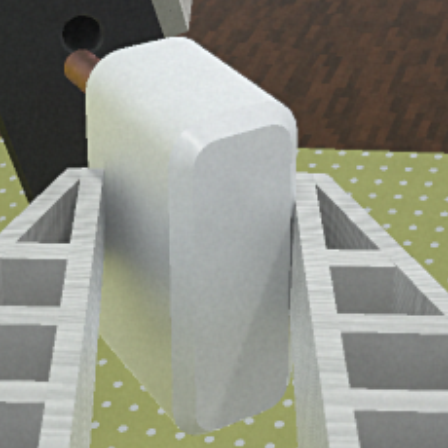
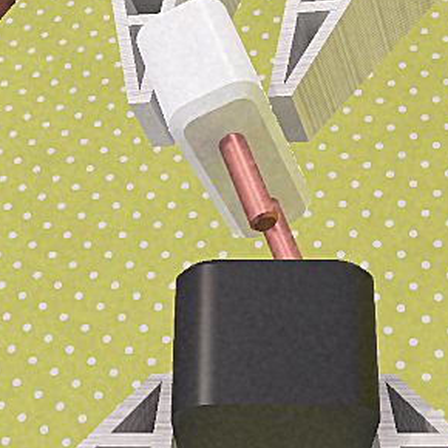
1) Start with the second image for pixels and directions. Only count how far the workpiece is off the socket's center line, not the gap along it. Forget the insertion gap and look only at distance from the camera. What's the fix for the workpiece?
Move it away from the camera.
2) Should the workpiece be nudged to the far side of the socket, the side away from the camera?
Yes
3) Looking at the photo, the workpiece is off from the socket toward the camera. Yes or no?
Yes
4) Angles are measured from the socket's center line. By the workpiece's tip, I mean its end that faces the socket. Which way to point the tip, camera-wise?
Away from the camera.
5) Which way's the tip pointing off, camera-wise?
Toward the camera.
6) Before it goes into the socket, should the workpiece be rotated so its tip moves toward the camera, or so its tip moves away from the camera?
It should be rotated so its tip moves away from the camera.
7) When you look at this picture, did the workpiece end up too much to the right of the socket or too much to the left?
right
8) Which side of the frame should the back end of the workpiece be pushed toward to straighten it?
Right
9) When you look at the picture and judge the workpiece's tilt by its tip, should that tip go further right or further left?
The tip should go further left.
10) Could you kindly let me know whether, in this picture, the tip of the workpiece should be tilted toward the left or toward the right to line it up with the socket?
The tip should be tilted toward the left.
